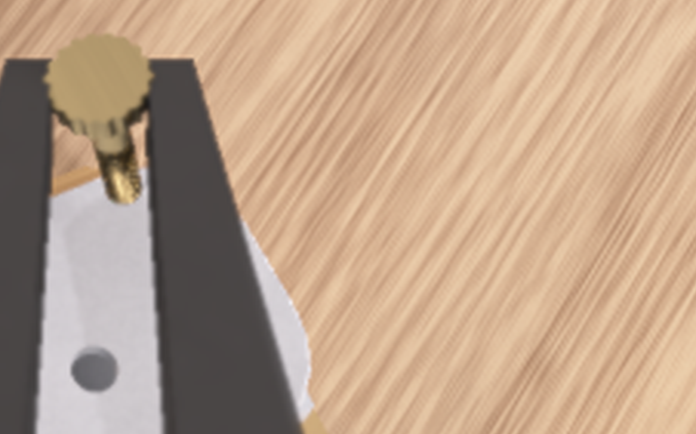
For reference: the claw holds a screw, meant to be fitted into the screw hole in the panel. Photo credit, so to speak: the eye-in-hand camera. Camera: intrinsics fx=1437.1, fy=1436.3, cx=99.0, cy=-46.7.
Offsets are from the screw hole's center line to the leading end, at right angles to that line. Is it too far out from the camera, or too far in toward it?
Too far out from the camera, 22 mm.
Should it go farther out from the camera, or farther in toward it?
Farther in toward the camera, 22 mm.
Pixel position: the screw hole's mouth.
(94,369)
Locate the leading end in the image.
(124,188)
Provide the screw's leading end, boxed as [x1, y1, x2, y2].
[104, 171, 143, 205]
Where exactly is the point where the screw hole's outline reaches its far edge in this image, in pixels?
(101,347)
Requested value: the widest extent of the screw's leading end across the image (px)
38 px
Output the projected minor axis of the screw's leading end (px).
33 px
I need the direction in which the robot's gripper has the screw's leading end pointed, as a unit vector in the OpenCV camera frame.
[0.12, 0.61, 0.78]
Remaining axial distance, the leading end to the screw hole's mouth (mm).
5 mm
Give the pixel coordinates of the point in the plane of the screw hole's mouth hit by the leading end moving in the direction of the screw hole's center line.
(119,204)
